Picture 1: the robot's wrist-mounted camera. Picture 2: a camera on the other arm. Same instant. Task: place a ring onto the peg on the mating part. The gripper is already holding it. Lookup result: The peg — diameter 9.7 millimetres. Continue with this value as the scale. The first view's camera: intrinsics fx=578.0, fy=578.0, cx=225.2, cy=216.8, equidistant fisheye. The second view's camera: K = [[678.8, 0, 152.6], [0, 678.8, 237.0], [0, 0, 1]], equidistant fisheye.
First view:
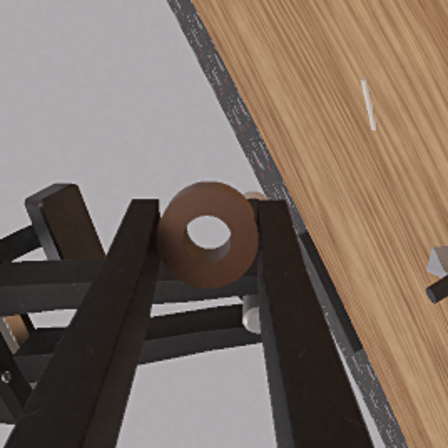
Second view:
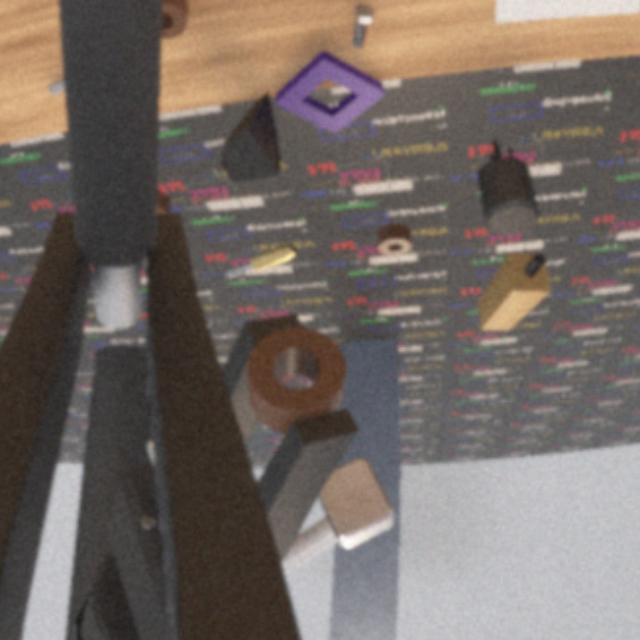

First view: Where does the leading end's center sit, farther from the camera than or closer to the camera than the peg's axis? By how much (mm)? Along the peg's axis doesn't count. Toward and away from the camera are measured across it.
39 mm closer
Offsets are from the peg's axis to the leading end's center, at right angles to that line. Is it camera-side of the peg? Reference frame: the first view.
Yes.
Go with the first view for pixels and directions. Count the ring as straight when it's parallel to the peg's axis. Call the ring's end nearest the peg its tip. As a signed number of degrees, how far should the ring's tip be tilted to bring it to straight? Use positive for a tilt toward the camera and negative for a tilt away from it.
+10°
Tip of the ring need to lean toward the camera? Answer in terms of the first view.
Yes
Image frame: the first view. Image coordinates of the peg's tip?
(258, 322)
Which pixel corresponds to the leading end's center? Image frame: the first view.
(209, 227)
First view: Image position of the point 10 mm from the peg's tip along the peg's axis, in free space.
(259, 340)
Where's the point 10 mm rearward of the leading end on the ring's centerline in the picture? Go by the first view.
(207, 236)
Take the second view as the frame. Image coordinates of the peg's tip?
(118, 314)
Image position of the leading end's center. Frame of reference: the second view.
(296, 367)
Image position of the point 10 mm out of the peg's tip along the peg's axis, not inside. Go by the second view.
(119, 342)
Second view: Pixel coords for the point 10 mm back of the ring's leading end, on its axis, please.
(296, 387)
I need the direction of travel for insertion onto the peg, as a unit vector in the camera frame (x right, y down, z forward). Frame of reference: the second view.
[0.02, -0.71, -0.70]
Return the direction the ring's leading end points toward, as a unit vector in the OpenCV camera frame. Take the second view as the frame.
[-0.15, -0.66, -0.74]
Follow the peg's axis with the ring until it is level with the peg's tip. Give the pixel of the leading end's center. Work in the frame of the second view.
(311, 322)
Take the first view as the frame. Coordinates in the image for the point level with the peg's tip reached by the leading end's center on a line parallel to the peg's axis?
(212, 202)
